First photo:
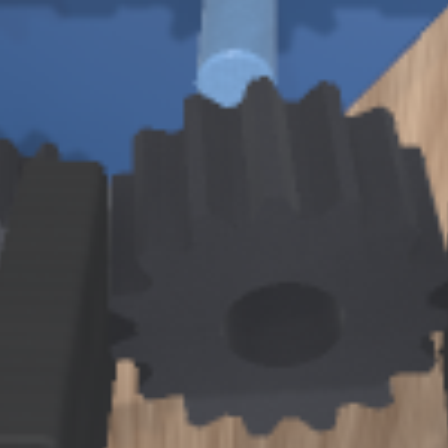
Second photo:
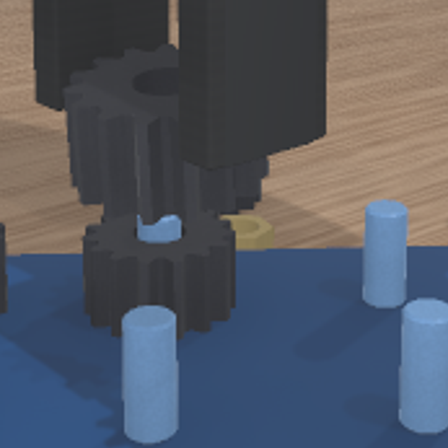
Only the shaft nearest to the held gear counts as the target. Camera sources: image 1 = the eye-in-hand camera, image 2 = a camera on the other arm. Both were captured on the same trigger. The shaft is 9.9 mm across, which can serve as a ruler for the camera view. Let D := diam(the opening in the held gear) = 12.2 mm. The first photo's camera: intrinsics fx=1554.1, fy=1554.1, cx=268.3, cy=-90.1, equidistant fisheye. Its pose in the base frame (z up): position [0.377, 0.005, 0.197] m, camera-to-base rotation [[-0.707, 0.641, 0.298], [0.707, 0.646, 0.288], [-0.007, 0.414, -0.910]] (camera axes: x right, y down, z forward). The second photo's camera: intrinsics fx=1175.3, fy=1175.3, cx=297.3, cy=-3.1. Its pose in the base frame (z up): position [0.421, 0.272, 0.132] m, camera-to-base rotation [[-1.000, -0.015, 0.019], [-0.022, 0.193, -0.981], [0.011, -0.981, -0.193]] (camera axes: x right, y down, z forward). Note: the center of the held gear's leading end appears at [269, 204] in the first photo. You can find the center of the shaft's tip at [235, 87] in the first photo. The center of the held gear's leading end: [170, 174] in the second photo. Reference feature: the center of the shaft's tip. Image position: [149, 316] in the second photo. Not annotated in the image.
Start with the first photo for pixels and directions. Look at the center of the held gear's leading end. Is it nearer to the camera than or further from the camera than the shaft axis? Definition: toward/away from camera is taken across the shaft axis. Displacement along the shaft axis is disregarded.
nearer
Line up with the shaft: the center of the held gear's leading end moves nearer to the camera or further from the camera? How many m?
0.0021 m further
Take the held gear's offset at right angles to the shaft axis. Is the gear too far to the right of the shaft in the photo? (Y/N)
Y
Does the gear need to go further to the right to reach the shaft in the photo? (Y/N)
N
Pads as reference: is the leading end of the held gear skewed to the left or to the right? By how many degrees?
5° left
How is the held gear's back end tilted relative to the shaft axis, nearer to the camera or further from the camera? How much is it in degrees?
6° further
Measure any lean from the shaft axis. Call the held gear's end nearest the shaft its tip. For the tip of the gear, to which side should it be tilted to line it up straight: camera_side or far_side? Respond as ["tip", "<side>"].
["tip", "far_side"]
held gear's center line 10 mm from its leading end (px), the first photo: [277, 269]
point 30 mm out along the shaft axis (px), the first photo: [228, 230]
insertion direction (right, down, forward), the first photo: [0.01, -0.41, 0.91]
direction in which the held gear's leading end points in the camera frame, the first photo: [-0.08, -0.52, 0.85]
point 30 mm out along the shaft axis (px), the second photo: [147, 160]
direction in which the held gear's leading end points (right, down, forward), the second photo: [0.01, 0.94, 0.33]
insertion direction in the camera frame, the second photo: [-0.01, 0.98, 0.19]
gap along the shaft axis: 0.0280 m
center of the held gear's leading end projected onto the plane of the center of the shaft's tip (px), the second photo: [172, 320]
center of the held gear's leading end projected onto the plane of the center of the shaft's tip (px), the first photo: [270, 73]
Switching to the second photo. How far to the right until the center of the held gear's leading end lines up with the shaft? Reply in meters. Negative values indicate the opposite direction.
-0.0042
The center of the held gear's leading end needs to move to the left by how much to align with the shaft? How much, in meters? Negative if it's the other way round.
+0.0042
